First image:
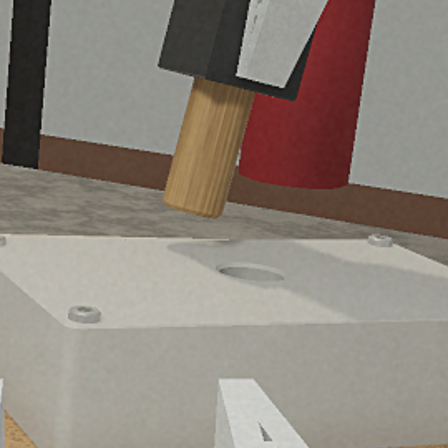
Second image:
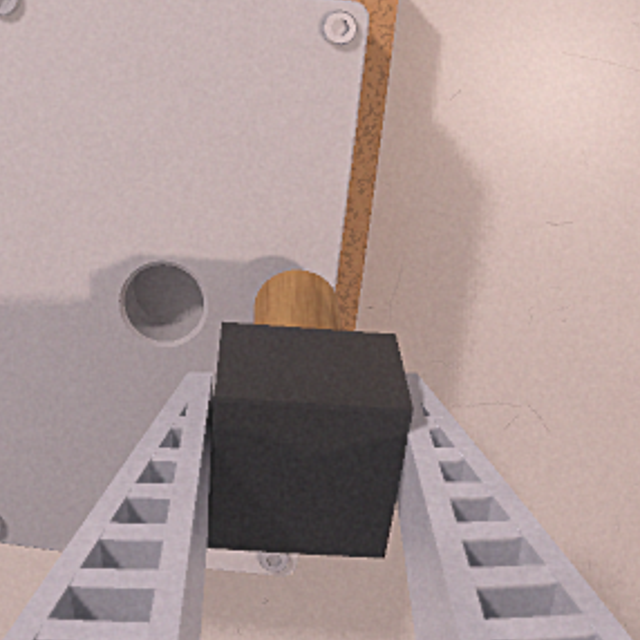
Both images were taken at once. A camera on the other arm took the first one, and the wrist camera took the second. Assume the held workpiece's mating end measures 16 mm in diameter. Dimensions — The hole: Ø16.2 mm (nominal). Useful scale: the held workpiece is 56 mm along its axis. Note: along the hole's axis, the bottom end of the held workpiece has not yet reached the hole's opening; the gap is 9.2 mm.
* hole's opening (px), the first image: (252, 271)
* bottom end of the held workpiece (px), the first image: (191, 211)
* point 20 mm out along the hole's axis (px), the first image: (262, 191)
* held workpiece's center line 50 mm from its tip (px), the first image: (242, 20)
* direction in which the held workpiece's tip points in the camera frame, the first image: [-0.24, 0.95, 0.18]
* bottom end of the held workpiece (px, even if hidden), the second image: (296, 305)
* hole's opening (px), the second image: (163, 304)
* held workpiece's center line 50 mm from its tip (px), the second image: (303, 460)
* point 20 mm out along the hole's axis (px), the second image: (150, 335)
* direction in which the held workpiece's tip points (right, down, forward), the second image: [0.00, -0.47, 0.89]
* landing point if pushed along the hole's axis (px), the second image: (295, 292)
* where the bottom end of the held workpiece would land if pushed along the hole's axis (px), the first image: (187, 246)

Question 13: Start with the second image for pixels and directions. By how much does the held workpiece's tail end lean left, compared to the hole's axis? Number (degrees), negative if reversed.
-2

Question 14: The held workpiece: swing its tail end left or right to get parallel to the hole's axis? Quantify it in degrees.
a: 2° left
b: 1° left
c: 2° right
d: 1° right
a

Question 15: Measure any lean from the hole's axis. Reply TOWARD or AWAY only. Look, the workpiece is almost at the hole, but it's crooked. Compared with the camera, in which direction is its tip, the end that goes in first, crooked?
TOWARD

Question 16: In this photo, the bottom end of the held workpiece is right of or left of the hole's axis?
right

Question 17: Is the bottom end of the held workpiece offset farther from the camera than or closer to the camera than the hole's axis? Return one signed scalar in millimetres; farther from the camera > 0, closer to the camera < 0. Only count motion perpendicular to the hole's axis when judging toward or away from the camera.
-7.4

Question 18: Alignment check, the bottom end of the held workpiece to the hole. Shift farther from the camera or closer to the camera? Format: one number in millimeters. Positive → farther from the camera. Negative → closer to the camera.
7.4
